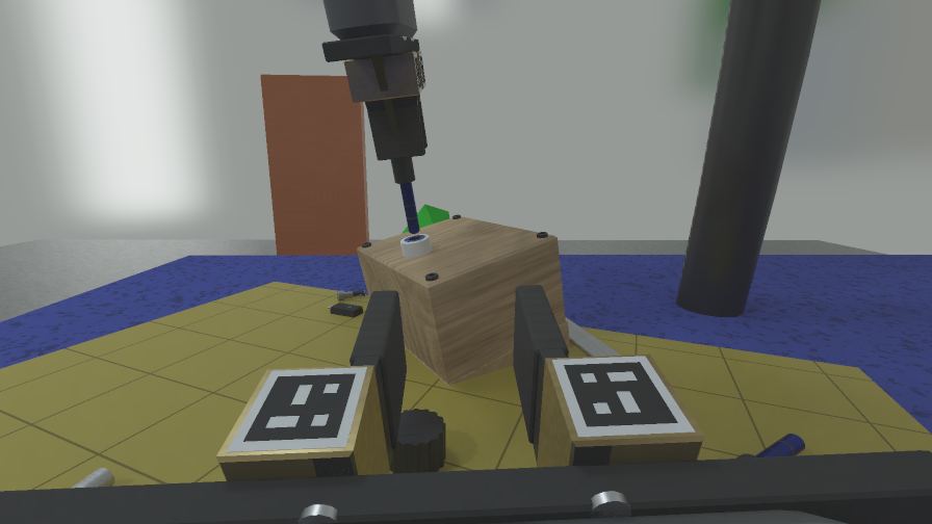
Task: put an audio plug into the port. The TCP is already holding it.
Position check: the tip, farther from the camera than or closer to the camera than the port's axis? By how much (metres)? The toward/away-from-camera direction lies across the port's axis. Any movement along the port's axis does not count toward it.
Unclear from this view: probably between 0.001 m farther and 0.011 m farther. I'd look again from closer, or from another side.
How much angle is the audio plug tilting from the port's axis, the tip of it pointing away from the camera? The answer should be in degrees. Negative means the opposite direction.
8
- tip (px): (414, 232)
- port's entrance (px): (414, 238)
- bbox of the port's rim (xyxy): [408, 236, 420, 240]
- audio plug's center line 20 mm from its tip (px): (408, 198)
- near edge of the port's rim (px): (415, 239)
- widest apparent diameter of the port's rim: 12 px
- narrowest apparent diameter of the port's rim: 3 px
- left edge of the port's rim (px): (408, 239)
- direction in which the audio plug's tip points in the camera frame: [0.11, 0.88, 0.45]
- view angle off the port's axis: 75°
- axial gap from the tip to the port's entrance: 0.002 m
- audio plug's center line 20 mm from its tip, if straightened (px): (407, 197)
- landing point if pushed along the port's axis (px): (415, 236)
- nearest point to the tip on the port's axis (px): (413, 234)
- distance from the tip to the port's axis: 0.004 m
